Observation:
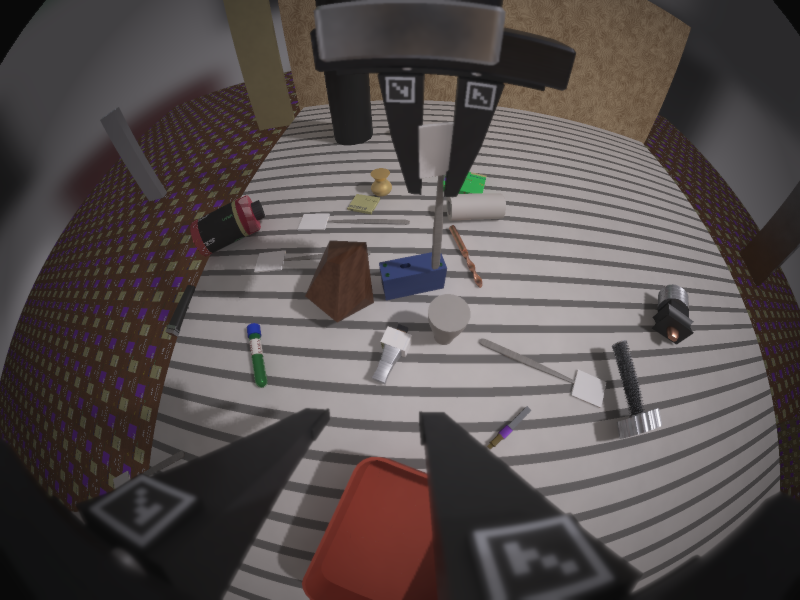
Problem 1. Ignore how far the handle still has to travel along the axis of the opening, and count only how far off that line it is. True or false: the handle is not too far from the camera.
True

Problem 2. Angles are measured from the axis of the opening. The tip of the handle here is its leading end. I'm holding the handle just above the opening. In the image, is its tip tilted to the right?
Yes

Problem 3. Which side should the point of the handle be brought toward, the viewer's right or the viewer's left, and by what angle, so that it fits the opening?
The viewer's left, 1.6°

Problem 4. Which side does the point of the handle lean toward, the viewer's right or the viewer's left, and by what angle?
The viewer's right, 1.6°

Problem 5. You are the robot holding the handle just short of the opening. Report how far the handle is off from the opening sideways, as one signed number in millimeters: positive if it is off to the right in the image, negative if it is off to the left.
+29.4 mm

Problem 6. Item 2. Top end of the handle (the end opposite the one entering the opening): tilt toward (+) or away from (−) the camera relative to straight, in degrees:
1.9°

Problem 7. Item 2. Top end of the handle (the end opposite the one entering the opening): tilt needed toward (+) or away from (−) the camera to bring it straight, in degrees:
-1.9°
